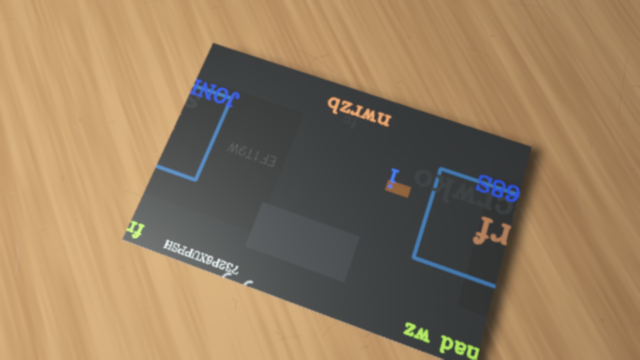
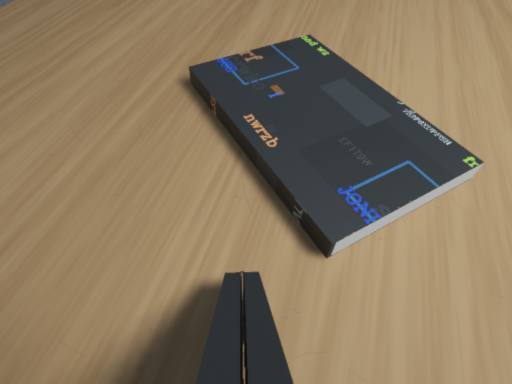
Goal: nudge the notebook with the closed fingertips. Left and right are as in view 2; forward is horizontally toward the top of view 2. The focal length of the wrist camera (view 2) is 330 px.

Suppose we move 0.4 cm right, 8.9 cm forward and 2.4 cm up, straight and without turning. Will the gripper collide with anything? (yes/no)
no

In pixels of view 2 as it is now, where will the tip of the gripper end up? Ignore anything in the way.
(255, 91)

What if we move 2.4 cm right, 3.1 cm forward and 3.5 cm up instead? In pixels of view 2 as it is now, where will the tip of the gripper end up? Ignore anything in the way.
(312, 163)

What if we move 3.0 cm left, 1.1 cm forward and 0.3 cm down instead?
(167, 265)
